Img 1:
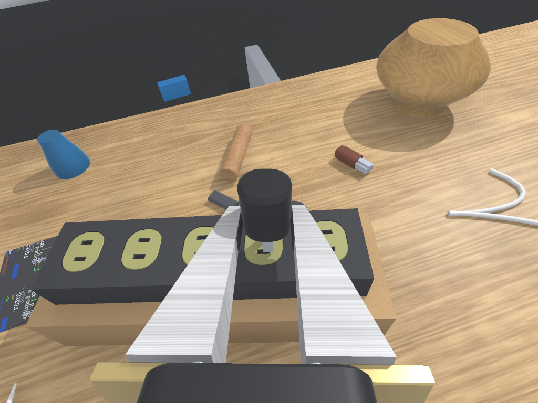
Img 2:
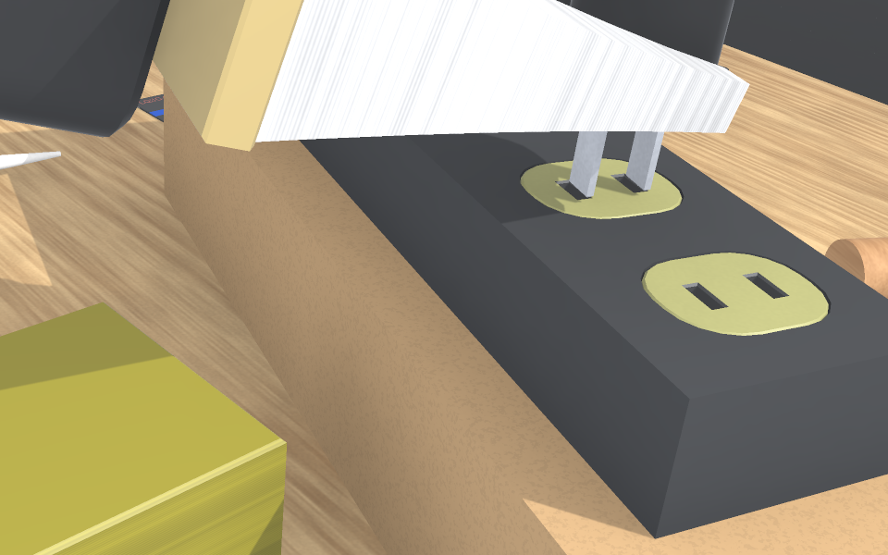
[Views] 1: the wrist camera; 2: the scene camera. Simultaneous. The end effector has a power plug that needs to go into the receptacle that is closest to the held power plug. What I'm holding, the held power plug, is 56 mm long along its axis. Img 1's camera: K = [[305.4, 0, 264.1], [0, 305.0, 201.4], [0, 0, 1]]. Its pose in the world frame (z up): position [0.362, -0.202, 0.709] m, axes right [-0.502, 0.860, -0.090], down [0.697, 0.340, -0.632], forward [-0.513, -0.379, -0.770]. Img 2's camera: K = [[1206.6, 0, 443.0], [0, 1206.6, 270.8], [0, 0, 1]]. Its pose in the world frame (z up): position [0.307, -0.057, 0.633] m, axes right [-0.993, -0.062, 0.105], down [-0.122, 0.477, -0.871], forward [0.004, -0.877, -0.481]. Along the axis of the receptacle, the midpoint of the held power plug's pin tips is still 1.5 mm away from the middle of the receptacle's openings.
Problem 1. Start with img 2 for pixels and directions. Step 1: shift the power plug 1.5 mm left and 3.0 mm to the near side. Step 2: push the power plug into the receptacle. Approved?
Not yet. That move goes the wrong way. Tilt the power plug's back end 2° to the far side, pivoting on its bottom. Shift the power plug 1.5 mm left and 3.0 mm to the far side. Then slide it straight in.
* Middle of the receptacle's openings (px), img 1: (263, 243)
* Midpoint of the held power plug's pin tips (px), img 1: (268, 242)
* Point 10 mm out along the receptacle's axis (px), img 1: (261, 234)
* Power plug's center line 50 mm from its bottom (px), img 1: (264, 190)
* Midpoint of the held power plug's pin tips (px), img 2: (609, 186)
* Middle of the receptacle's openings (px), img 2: (601, 186)
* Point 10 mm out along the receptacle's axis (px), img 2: (610, 137)
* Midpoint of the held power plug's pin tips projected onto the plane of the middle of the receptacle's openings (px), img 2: (608, 194)
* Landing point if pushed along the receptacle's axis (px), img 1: (268, 243)
